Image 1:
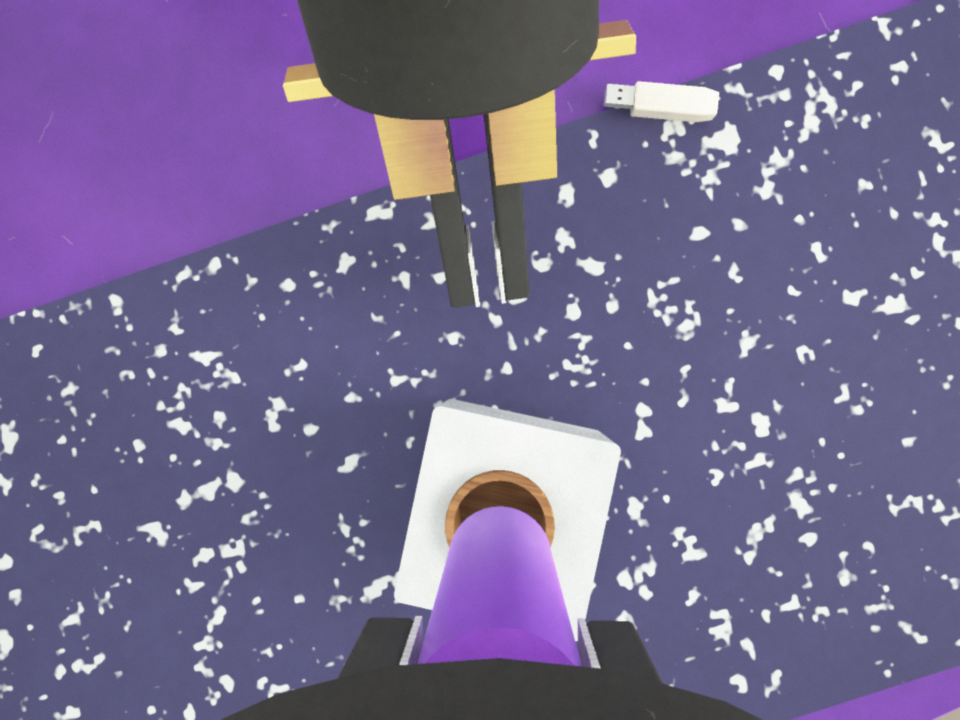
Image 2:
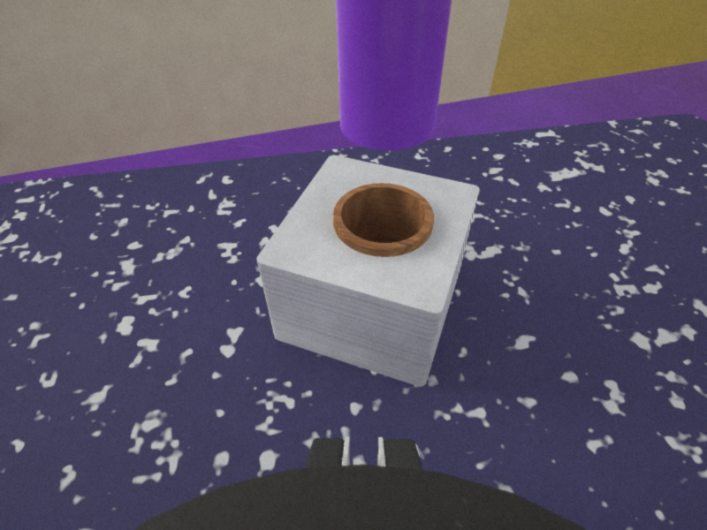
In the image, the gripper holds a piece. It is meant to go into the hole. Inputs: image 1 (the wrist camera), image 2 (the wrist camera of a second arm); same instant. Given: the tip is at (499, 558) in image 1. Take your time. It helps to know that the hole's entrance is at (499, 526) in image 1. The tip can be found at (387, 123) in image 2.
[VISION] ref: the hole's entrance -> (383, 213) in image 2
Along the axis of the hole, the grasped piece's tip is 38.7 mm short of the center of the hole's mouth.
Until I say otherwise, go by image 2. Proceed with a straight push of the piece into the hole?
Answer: Yes. It's lined up and straight, so push it straight in.
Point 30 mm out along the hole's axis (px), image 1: (498, 549)
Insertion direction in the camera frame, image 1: [0.03, 0.01, 1.00]
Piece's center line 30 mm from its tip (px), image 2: (392, 28)
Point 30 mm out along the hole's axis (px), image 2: (387, 146)
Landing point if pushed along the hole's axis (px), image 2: (382, 212)
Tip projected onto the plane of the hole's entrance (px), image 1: (500, 527)
